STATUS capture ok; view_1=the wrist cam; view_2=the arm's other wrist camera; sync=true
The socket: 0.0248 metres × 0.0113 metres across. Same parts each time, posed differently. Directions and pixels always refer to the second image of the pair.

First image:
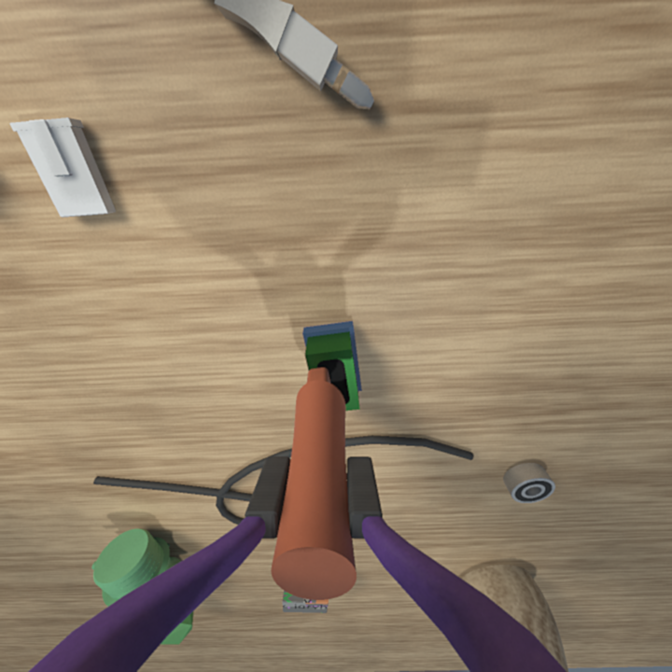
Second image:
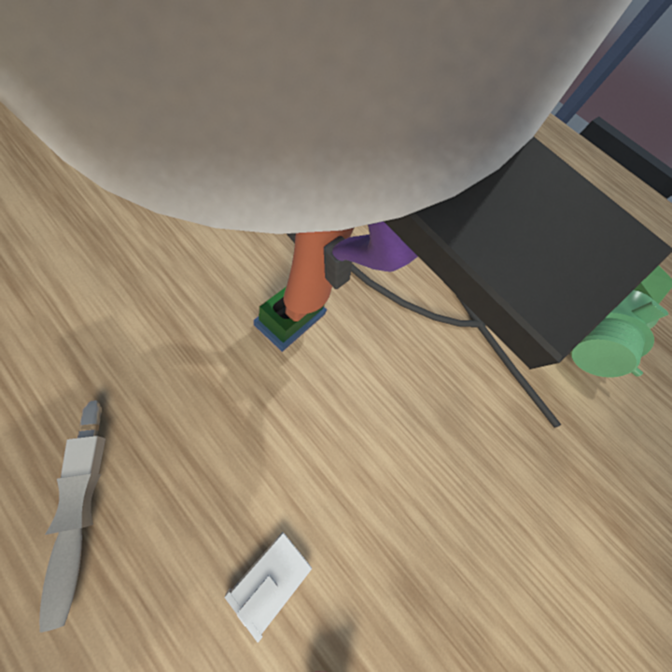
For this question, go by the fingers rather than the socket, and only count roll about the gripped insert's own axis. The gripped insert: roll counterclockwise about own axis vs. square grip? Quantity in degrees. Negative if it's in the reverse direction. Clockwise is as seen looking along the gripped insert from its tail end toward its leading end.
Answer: +8
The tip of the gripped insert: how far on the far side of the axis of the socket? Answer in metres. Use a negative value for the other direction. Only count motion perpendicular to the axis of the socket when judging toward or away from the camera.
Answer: -0.002
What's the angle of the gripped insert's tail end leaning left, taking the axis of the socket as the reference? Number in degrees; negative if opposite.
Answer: +1
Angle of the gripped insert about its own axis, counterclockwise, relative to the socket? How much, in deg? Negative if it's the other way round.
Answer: 0
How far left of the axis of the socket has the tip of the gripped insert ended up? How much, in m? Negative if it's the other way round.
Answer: -0.005
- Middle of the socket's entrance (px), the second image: (295, 300)

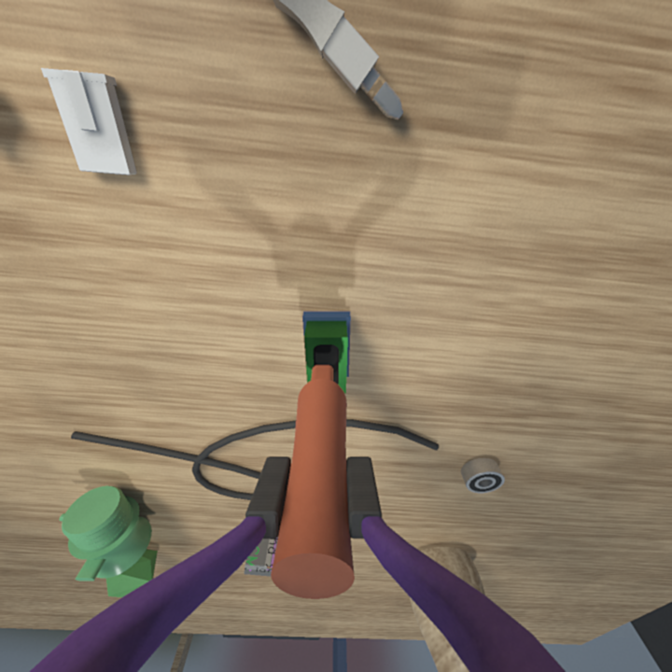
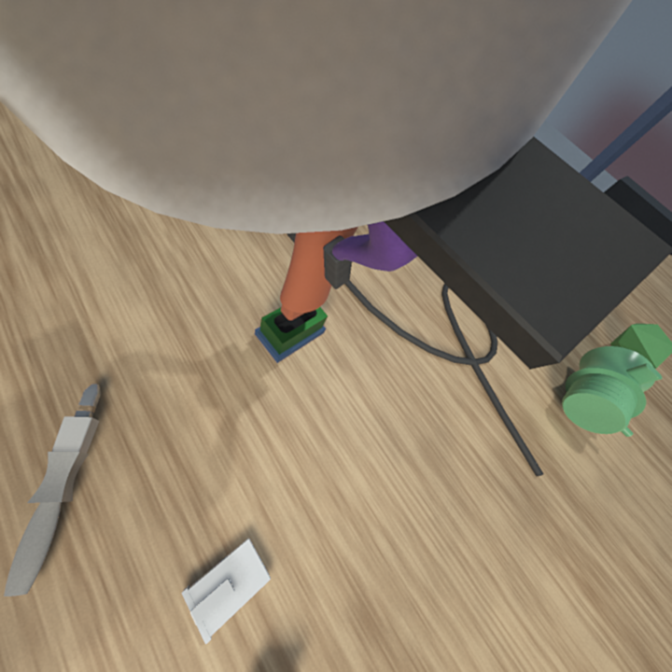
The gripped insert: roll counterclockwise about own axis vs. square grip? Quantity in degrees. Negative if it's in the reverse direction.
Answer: 0
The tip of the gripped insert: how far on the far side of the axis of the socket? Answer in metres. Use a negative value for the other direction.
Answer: 0.000
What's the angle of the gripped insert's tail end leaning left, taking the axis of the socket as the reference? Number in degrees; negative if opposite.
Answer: 0
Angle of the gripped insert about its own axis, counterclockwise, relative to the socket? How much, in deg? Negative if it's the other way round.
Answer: 0
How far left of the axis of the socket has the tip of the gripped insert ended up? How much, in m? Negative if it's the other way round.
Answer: -0.001
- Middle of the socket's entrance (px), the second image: (296, 316)

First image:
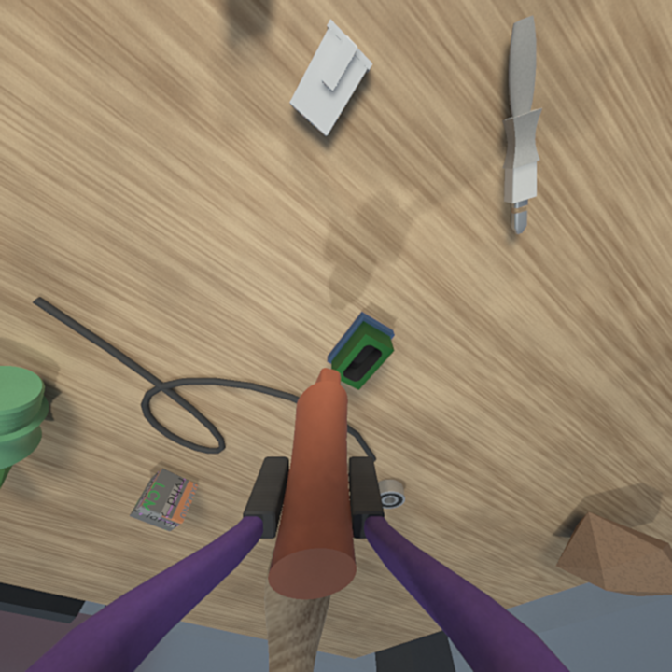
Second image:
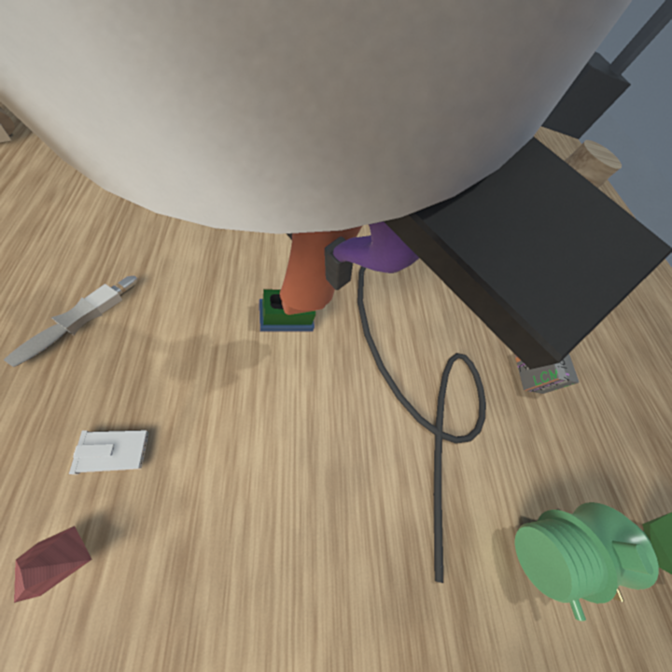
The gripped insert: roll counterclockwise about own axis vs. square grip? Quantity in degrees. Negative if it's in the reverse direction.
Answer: -22
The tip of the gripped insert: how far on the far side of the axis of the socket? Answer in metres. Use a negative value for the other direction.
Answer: -0.021
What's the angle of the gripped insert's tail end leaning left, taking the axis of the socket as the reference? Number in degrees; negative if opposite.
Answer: +1
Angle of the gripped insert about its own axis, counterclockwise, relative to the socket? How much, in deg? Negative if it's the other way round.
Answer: +11
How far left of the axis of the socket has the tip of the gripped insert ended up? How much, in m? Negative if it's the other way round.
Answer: -0.008
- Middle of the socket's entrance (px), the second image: (289, 301)

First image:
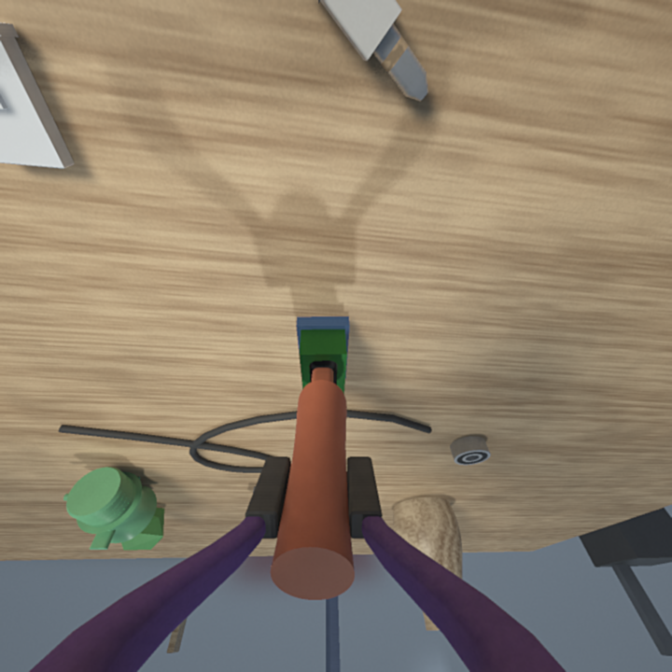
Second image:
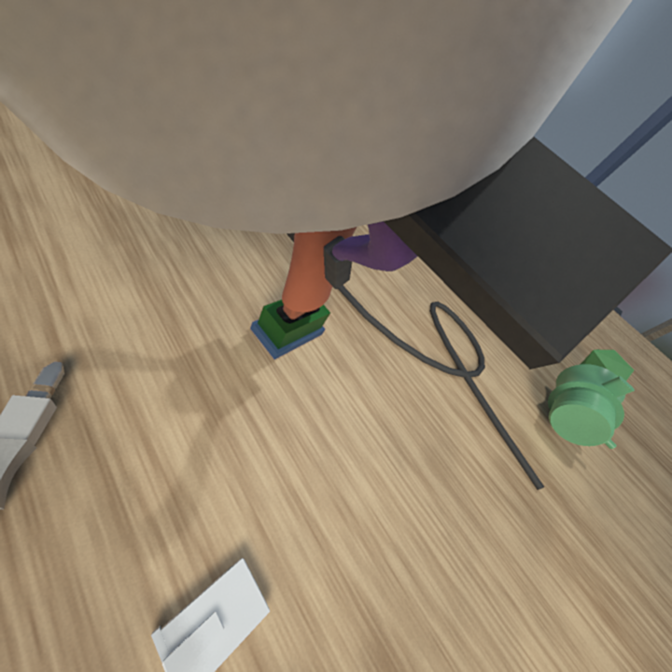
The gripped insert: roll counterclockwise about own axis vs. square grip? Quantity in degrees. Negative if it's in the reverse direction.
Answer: 0
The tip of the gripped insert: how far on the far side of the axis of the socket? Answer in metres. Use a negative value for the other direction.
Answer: +0.002
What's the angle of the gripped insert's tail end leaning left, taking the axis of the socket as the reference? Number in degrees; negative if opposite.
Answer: +6
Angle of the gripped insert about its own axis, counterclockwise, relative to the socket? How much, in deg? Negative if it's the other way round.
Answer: +1
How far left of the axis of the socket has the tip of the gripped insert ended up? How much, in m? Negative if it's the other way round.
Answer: -0.001
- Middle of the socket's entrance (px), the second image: (299, 309)

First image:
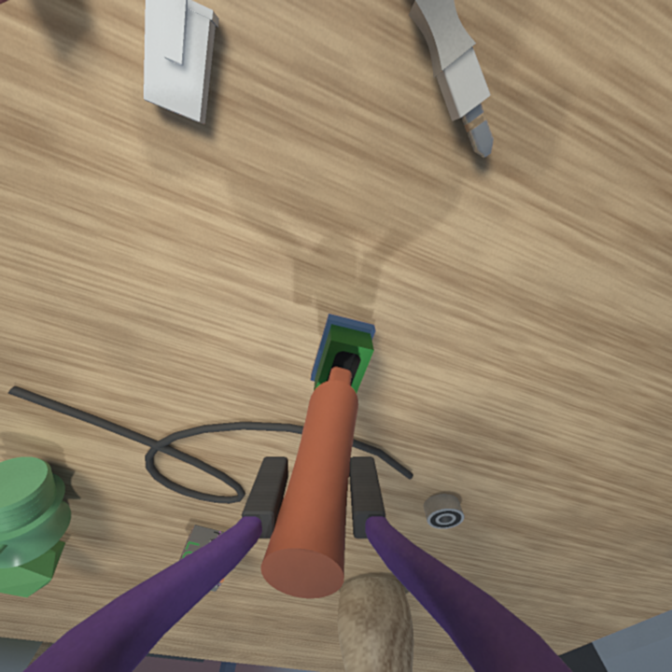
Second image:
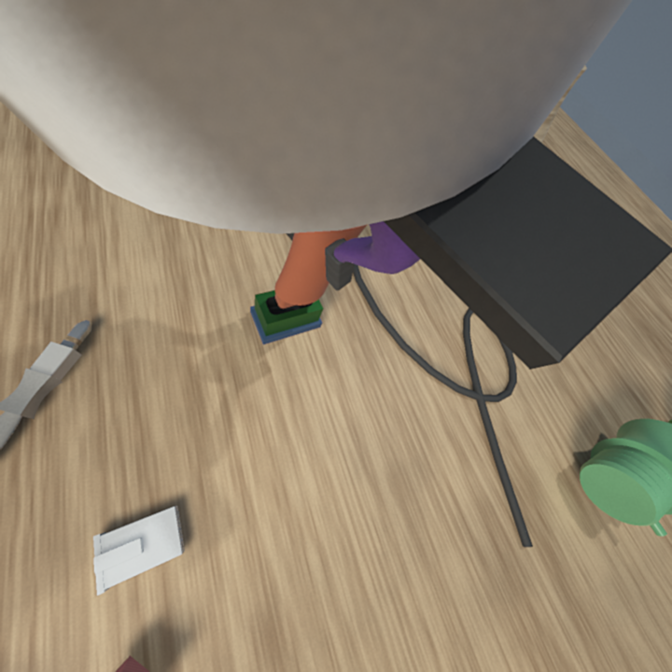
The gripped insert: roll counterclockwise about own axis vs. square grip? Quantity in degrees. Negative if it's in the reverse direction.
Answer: -13
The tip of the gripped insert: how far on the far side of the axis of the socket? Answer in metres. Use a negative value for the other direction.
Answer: 0.000
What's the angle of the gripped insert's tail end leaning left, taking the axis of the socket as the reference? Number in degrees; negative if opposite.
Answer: -6
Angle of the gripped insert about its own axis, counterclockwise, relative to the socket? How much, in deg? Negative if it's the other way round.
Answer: +2
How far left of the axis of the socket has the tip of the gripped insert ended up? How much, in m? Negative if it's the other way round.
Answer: -0.003
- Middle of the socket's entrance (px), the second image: (289, 301)
